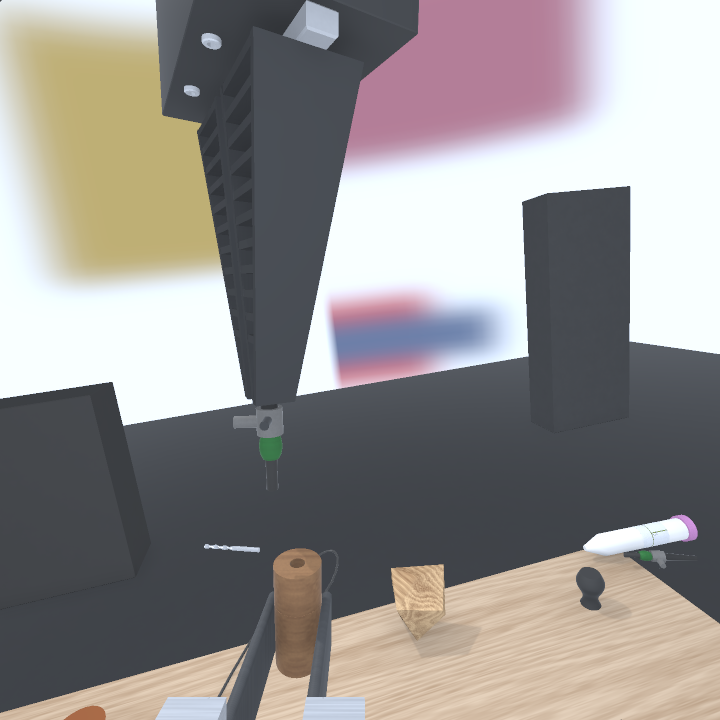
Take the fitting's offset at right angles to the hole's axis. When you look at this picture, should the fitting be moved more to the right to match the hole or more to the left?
right
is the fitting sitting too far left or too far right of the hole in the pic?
too far left
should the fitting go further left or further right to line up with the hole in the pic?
further right
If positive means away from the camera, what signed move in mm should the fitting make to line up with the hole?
-24.6 mm
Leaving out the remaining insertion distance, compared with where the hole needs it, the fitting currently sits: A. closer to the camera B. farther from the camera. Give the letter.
B
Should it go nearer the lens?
Yes
